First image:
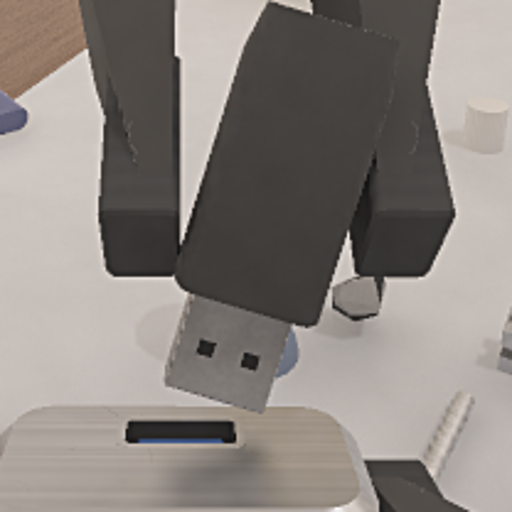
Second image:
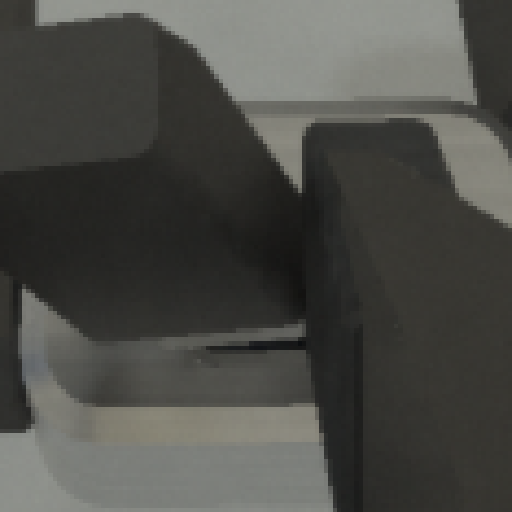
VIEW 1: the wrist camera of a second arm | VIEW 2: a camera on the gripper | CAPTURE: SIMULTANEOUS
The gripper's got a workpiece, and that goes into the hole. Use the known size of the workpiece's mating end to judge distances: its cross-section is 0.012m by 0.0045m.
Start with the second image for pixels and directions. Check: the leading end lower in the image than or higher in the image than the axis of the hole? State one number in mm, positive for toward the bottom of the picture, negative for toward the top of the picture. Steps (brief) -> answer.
Leading end at (238, 310), hole at (283, 312)
Gap along the axis ≈ 4.4 mm
Pushed straight in, it lands at (236, 326)
Its miss has a component of 13.6 px toward the bottom of the picture
Scale that way ≈ 14.42 px/mm
Offset = 13.6 / 14.42 = 0.9 mm
So: +0.9
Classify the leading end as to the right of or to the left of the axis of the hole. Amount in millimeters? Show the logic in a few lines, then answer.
Leading end at (238, 310), hole at (283, 312)
Gap along the axis ≈ 4.4 mm
Pushed straight in, it lands at (236, 326)
Its miss has a component of 47.7 px to the left
Scale that way ≈ 12.75 px/mm
Offset = 47.7 / 12.75 = 3.7 mm
So: 3.7 mm left
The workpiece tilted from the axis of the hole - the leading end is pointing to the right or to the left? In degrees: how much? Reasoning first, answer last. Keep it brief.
Leading end at (238, 310)
30 mm back along its center line: (118, 184)
If it were straight, that would be at (257, 177)
The difference has a component of 139.0 px to the left
At about 15.82 px/mm, that's 139.0 / 15.82 = 8.8 mm
Its back end leans asin(8.8 / 30) = 17° that way, so its leading end points to the right
So: 17 degrees right
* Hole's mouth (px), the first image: (180, 432)
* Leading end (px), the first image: (212, 391)
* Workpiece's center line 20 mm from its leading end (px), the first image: (264, 232)
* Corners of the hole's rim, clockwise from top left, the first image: (127, 420), (234, 420), (237, 444), (124, 443)
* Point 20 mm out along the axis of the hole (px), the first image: (180, 264)
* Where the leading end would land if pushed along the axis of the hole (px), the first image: (212, 428)
